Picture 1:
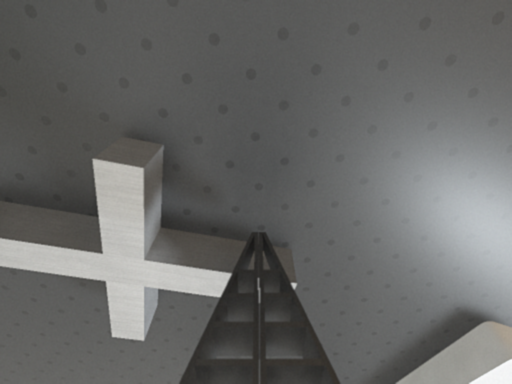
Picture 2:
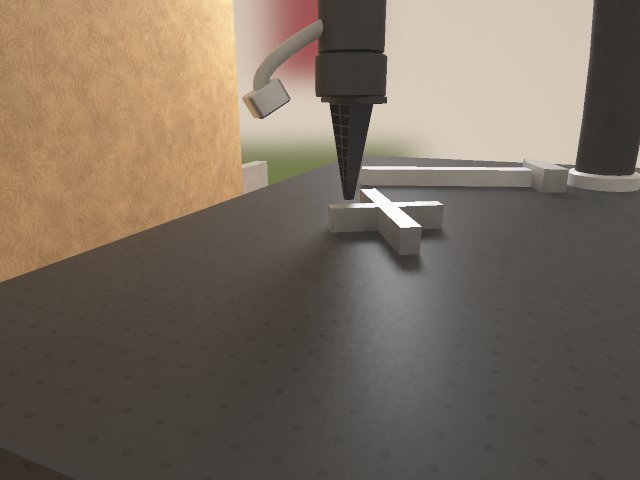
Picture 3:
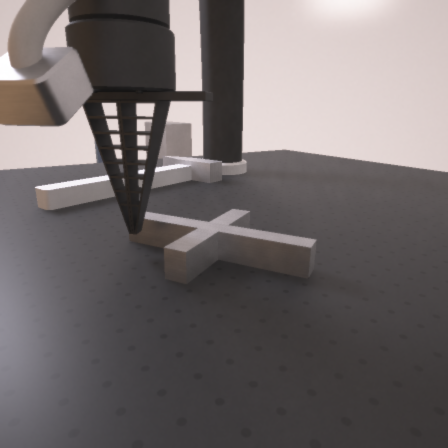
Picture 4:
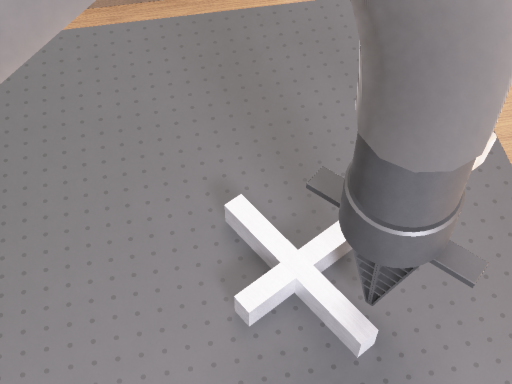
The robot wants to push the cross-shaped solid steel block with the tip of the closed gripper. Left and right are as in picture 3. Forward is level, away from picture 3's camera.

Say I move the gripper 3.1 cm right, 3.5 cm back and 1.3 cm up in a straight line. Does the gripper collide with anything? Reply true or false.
false
